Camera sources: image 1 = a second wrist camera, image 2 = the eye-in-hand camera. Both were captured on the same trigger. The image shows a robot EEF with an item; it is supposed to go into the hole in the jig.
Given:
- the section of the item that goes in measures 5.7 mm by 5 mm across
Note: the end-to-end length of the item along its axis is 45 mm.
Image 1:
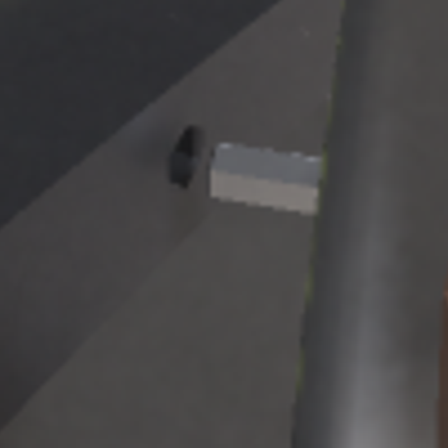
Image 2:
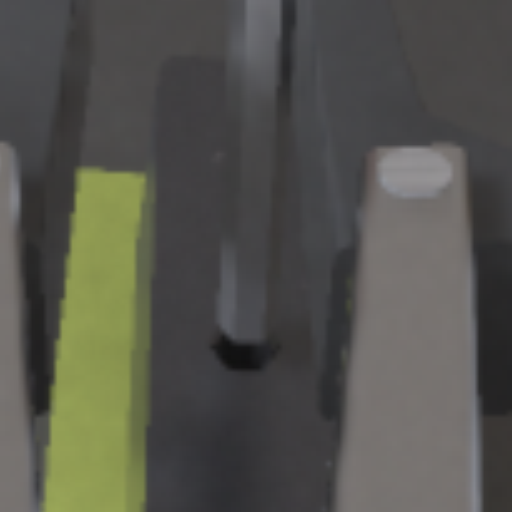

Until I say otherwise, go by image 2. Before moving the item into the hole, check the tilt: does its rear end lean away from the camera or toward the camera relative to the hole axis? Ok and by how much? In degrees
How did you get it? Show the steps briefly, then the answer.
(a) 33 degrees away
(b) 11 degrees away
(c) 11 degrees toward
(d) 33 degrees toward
If it were straight, the item would be seen about 34° from end-on
It's seen about 45° from end-on
Its rear end leans 45 - 34 = 11° away from the camera, so its leading end points toward the camera
Answer: b
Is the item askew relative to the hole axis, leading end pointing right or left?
Right
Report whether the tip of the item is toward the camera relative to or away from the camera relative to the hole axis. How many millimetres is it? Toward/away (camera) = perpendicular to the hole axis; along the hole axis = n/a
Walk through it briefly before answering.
Image 2: leading end at (247, 326), hole at (244, 344)
Image 1: leading end at (215, 169), hole at (185, 159)
Let g be the gap along the axis, d the offset away from image 2's camera, and s the offset to the right in image 2
s ≈ -0.2 mm
In image 2 it looks 1.8 mm out along the axis: 0.55 g + 0.83 d = 1.8
In image 1 it looks 2.9 mm out along the axis: 0.91 g + 0.37 d + 0.18 s = 2.9
Solving: g = 3.2 mm, d = 0.0 mm
Answer: 0.0 mm
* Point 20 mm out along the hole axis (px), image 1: (374, 231)
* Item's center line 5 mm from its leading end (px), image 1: (265, 177)
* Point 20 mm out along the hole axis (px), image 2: (272, 227)
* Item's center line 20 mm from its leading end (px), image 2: (255, 172)
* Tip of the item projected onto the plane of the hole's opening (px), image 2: (243, 344)
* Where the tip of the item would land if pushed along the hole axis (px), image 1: (185, 157)
